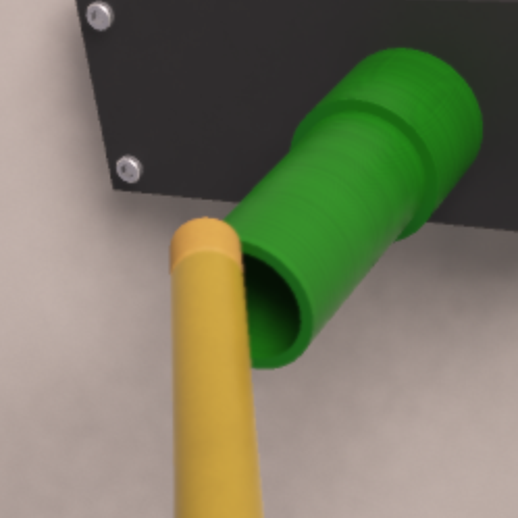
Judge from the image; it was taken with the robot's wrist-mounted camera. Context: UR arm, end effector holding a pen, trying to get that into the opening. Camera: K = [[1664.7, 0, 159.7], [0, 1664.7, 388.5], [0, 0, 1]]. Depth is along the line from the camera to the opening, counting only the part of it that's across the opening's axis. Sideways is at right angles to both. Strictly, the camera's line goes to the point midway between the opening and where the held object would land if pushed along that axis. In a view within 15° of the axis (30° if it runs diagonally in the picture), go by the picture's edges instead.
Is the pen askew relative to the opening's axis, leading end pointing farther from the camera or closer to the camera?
Farther
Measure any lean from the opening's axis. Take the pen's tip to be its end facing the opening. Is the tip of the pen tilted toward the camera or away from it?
away
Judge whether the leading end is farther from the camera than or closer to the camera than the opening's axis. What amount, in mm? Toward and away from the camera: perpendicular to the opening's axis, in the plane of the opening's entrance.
Closer, 4.9 mm
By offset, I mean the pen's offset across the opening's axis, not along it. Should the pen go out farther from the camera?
Yes
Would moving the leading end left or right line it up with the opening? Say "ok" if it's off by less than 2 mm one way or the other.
Right
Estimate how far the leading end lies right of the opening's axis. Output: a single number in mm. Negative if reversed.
-9.5
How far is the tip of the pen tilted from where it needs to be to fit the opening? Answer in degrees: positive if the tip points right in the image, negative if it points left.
-22°
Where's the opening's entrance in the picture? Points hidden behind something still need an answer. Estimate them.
(244, 305)
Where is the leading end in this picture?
(204, 245)
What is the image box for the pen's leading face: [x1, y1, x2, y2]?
[177, 220, 232, 269]
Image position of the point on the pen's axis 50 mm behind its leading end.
(216, 469)
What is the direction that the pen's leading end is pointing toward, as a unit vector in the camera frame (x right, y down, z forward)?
[0.00, -0.56, 0.83]
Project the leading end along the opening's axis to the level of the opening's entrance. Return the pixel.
(211, 238)
